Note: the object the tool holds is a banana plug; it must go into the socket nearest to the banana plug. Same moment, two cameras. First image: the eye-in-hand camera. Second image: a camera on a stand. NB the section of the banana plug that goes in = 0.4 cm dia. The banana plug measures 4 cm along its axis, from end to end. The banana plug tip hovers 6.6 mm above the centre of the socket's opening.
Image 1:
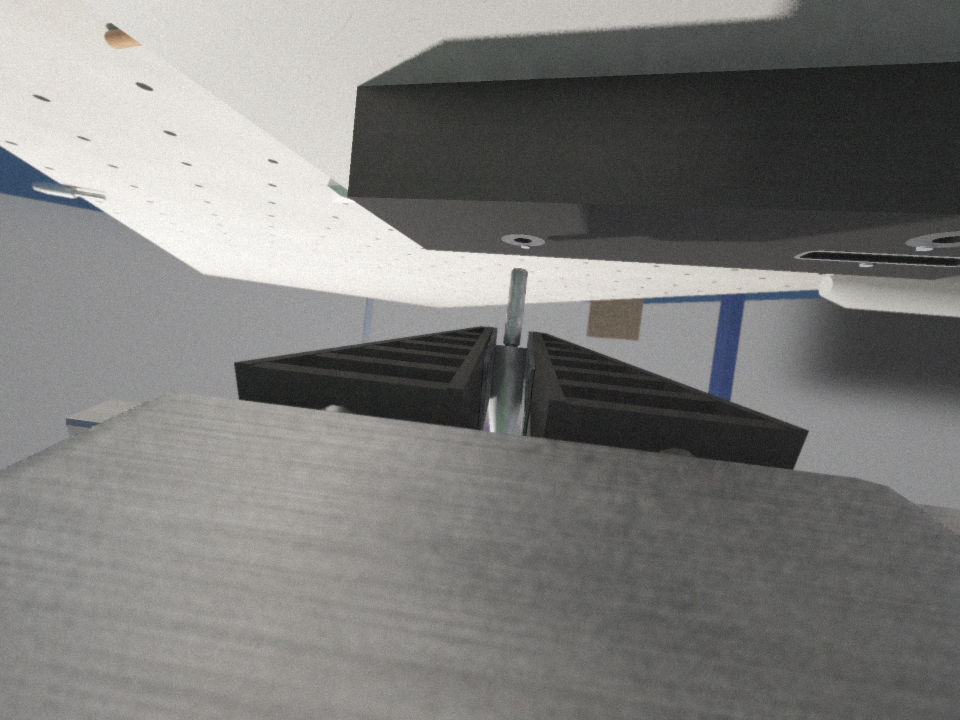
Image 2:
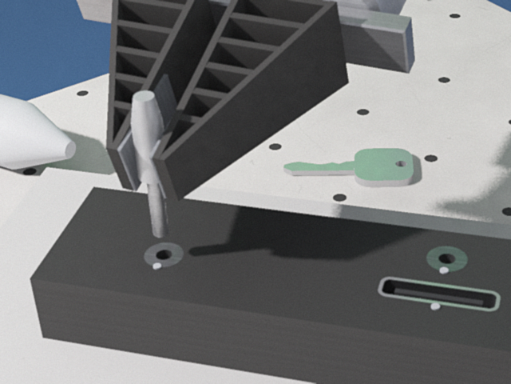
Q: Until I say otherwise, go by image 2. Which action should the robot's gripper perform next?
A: It's lined up and straight, so guide it straight in.
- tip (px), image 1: (519, 269)
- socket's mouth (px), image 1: (523, 240)
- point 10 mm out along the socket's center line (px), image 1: (518, 283)
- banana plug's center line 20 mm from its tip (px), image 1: (510, 354)
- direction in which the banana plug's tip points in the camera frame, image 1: [0.11, -0.99, -0.05]
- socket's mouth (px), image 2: (163, 254)
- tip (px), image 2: (161, 234)
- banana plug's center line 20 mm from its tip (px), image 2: (152, 168)
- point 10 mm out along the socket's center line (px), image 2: (159, 223)
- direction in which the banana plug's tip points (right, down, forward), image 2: [0.05, 0.82, 0.57]
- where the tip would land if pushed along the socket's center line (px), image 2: (163, 255)
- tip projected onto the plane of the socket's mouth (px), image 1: (523, 240)

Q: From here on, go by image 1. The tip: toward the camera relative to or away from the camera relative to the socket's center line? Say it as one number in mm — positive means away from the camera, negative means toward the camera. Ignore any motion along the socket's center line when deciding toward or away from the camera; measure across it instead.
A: 0.0
